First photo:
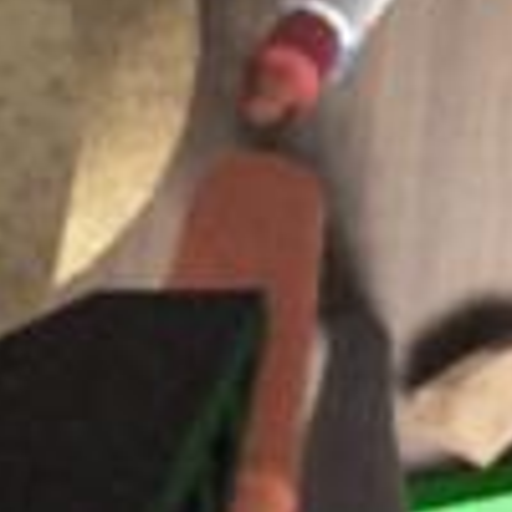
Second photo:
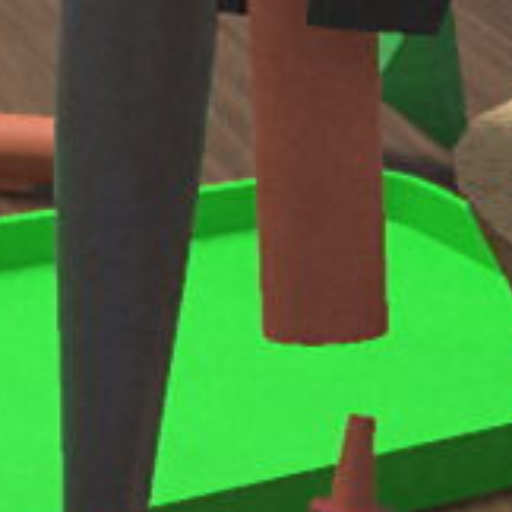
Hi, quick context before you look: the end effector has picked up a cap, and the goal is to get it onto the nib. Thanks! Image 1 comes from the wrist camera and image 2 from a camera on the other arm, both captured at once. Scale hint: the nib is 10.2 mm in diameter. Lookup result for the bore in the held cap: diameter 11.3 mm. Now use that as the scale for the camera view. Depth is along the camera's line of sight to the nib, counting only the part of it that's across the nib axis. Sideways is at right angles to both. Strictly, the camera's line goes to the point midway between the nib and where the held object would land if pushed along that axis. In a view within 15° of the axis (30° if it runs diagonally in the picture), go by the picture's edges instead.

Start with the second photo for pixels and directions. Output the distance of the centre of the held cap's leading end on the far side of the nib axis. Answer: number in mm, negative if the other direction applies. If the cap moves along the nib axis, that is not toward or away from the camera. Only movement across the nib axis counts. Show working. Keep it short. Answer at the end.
The second photo: leading end at (325, 335), nib at (361, 417)
The first photo: leading end at (257, 210), nib at (261, 112)
Let g be the gap along the axis, d the offset away from the second photo's camera, and s the offset to the right in the second photo
s ≈ -5.1 mm
In the second photo it looks 8.7 mm out along the axis: 0.98 g + 0.2 d = 8.7
In the first photo it looks 9.3 mm out along the axis: 0.41 g + 0.91 d + 0.05 s = 9.3
Solving: g = 7.4 mm, d = 7.2 mm
Answer: +7.2

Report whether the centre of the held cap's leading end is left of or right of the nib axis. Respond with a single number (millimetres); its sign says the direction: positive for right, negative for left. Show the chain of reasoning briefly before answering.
Leading end at (325, 335), nib at (361, 417)
Gap along the axis ≈ 7.5 mm
Pushed straight on, it lands at (318, 399)
Its miss has a component of 45.2 px left
Scale that way ≈ 8.88 px/mm
Offset = 45.2 / 8.88 = 5.1 mm
Answer: -5.1

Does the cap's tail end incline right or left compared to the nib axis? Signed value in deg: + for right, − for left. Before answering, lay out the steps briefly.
Leading end at (325, 335)
30 mm back along its center line: (315, 70)
If it were straight, that would be at (353, 71)
The difference has a component of 38.8 px left
At about 8.91 px/mm, that's 38.8 / 8.91 = 4.4 mm
Its tail end leans asin(4.4 / 30) = 8° that way, so its leading end points right
Answer: -8
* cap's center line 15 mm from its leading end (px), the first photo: (243, 283)
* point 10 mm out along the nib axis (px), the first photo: (240, 145)
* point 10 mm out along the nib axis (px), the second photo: (371, 328)
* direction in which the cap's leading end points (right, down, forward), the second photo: [0.05, 0.99, 0.13]
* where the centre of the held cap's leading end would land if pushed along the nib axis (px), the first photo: (272, 183)

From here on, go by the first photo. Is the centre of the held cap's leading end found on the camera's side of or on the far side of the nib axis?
far side
